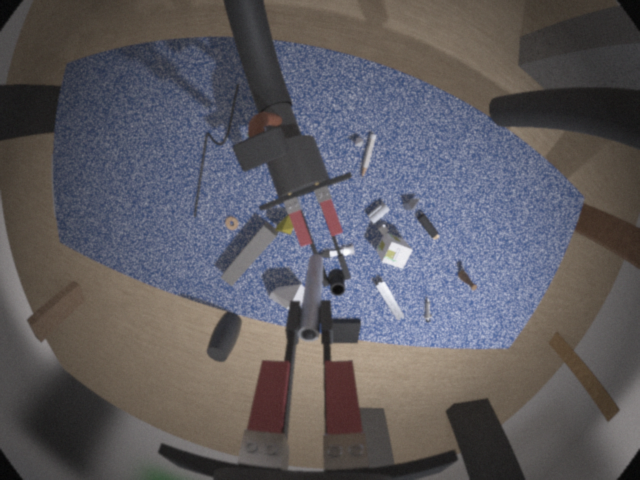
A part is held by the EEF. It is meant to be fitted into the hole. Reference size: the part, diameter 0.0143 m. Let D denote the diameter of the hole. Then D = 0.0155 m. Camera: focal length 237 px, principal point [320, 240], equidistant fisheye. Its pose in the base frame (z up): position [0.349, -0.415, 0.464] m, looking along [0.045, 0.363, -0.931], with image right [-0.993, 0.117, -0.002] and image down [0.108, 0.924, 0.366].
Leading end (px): [316, 260]
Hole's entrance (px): [337, 289]
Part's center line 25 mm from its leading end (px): [314, 273]
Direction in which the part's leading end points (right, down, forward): [0.03, -0.39, 0.92]
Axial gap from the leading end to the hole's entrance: 24 mm
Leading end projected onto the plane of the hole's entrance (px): [316, 251]
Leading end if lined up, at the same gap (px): [339, 301]
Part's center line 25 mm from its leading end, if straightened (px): [315, 272]

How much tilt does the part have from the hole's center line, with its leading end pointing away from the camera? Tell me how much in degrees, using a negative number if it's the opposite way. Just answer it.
-1

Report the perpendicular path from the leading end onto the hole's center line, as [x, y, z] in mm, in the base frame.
[-19.3, 53.6, -0.1]

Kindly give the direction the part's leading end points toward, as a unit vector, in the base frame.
[-0.03, -0.02, -1.00]

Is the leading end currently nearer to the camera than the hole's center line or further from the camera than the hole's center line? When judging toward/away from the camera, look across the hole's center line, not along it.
Nearer

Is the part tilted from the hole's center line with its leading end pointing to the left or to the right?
Right

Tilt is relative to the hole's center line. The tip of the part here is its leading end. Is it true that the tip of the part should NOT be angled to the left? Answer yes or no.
no

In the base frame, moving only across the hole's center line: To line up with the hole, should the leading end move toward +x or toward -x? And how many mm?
19 mm -x
